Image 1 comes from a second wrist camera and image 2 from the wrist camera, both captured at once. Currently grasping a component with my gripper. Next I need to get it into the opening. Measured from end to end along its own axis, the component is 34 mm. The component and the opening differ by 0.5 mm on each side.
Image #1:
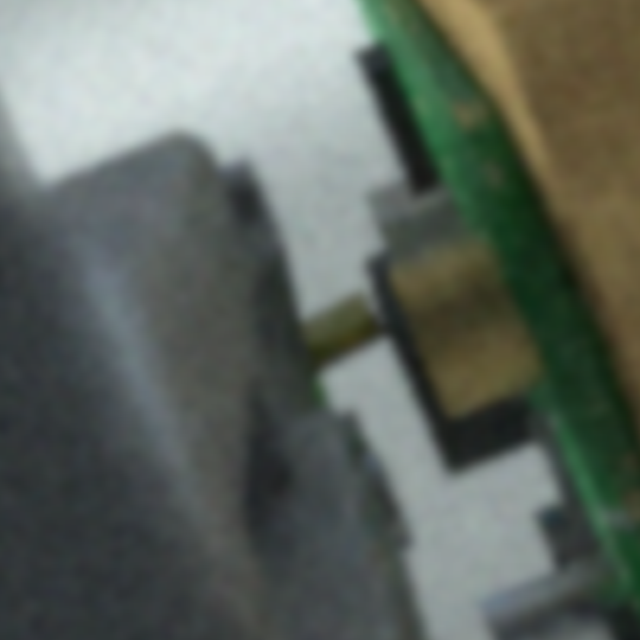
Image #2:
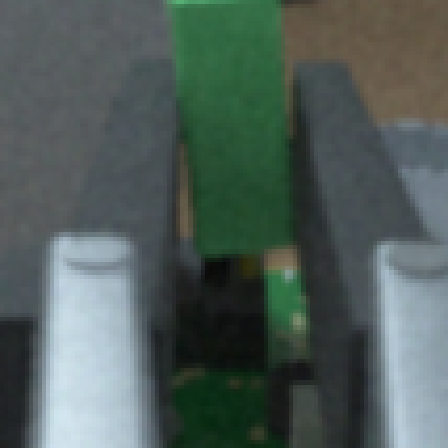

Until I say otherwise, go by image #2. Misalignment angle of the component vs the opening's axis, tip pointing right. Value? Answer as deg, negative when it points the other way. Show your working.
Tip at x=248, y=260
20 mm back along its center line: x=233, y=92
If it were straight, that would be at x=251, y=89
The difference has a component of 18.3 px left
At about 9.07 px/mm, that's 18.3 / 9.07 = 2.0 mm
Its back end leans asin(2.0 / 20) = 6° that way, so its tip points right
Final answer: 6
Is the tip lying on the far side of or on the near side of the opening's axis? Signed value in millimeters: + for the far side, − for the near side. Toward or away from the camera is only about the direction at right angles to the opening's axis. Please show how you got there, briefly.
Image #2: tip at x=248, y=260, opening at x=214, y=269
Image #1: tip at x=374, y=312, opening at x=401, y=364
Let g be the gap along the axis, d the offset away from image #2's camera, and s the offset to the right in image #2
s ≈ 3.7 mm
In image #2 it looks 1.1 mm out along the axis: 0.9 g + 0.44 d - 0.01 s = 1.1
In image #1 it looks 0.4 mm out along the axis: 1.0 g - 0.02 d + 0.01 s = 0.4
Solving: g = 0.4 mm, d = 1.8 mm
Final answer: 1.8
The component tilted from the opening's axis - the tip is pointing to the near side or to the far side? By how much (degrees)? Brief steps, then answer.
If it were straight, the component would be seen about 64° from end-on
It's seen about 62° from end-on
Its back end leans 64 - 62 = 2° to the near side, so its tip points to the far side
Final answer: far side, 2 deg
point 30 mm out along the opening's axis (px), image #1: x=19, y=516
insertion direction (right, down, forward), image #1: [0.92, -0.39, -0.08]
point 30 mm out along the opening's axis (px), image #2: x=218, y=7
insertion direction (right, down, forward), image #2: [-0.01, 0.99, 0.16]
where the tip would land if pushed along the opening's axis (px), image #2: x=247, y=263
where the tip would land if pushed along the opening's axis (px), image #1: x=379, y=310
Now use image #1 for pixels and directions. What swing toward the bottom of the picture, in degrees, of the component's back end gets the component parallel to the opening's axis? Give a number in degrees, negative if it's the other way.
-6
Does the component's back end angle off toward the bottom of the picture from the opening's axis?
yes
